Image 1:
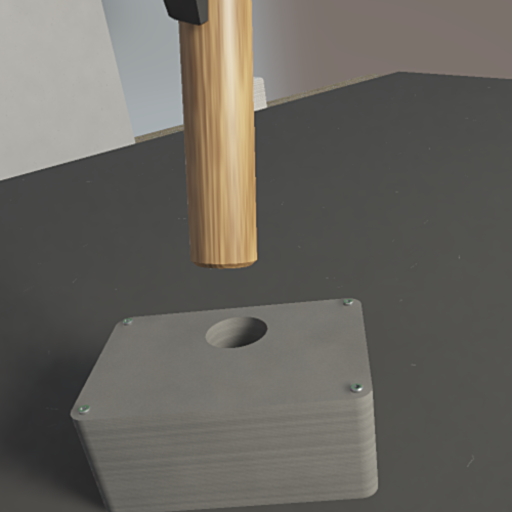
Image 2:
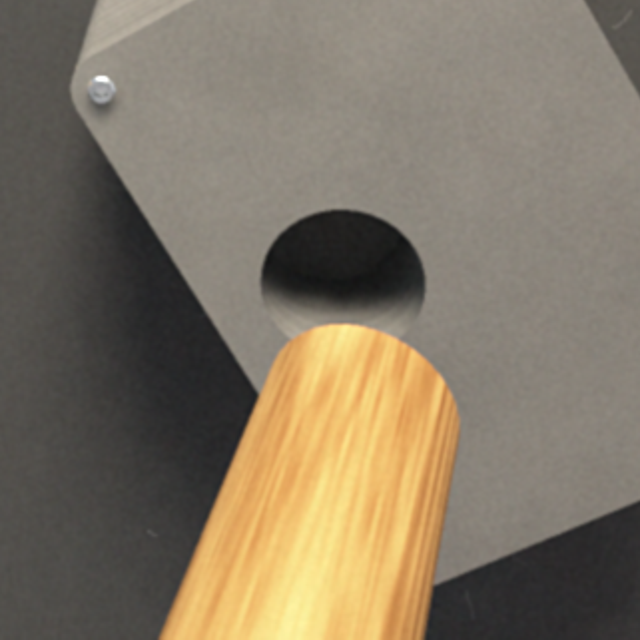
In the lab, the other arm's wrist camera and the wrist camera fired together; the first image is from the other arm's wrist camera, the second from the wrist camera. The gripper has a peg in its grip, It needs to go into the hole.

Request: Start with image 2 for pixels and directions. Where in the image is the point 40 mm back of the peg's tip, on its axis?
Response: (297, 625)
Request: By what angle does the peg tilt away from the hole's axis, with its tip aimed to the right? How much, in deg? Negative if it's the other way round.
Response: 17
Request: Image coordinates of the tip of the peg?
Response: (363, 400)
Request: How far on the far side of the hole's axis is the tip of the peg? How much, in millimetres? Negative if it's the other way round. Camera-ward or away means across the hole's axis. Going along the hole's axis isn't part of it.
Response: -0.1
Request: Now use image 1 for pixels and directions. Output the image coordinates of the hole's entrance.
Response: (236, 331)
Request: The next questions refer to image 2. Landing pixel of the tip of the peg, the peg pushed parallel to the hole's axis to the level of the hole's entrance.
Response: (342, 283)
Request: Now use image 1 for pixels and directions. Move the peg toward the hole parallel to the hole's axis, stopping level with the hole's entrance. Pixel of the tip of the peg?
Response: (236, 331)
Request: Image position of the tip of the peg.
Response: (224, 264)
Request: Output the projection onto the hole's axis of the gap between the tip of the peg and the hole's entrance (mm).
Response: 31.0 mm
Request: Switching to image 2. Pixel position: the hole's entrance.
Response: (342, 284)
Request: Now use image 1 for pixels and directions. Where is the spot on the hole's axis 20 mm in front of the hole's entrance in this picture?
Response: (228, 289)
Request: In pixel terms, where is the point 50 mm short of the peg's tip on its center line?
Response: (219, 129)
